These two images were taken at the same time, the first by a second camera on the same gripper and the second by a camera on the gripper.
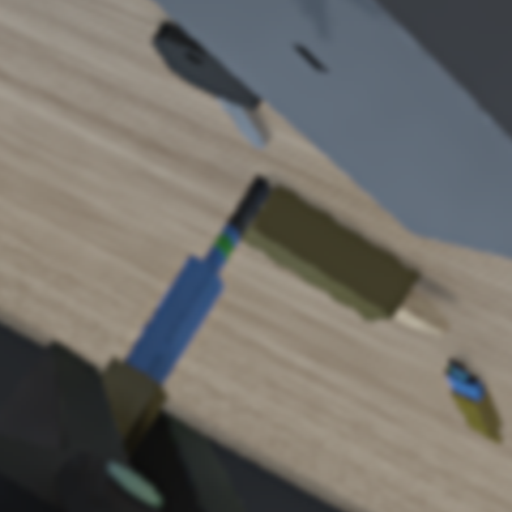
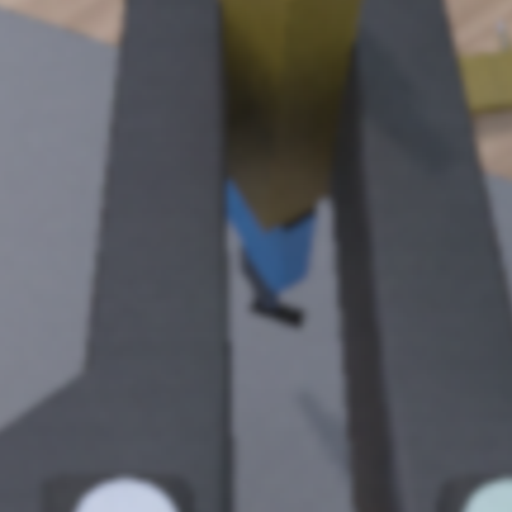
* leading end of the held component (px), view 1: (264, 182)
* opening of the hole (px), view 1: (309, 58)
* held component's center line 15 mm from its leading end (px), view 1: (175, 323)
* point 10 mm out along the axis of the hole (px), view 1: (250, 152)
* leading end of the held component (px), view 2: (259, 287)
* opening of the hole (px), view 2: (277, 311)
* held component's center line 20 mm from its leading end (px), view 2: (269, 179)
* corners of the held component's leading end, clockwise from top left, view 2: (238, 269), (251, 261), (279, 305), (266, 313)
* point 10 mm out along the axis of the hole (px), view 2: (283, 265)
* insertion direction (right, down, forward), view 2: [0.00, 0.51, 0.86]
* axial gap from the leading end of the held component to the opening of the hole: 12.2 mm
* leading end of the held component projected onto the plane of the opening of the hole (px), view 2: (253, 342)
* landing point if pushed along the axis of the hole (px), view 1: (337, 66)
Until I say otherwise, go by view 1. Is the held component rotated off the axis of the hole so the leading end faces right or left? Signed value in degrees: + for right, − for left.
0
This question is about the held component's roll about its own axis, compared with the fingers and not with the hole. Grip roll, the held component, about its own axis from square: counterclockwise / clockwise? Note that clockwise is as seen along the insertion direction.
counterclockwise
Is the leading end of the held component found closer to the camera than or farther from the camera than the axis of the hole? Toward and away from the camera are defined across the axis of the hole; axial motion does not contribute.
closer
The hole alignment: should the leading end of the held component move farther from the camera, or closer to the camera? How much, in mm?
1.9 mm farther
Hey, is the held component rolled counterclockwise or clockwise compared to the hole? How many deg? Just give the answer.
39° clockwise
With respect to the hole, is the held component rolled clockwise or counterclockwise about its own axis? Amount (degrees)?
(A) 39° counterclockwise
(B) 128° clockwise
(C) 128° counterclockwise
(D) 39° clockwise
D
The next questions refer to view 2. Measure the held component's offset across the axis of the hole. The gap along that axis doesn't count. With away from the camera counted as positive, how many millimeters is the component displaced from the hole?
-2.7 mm
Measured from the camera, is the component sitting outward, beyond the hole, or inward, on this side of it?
Inward
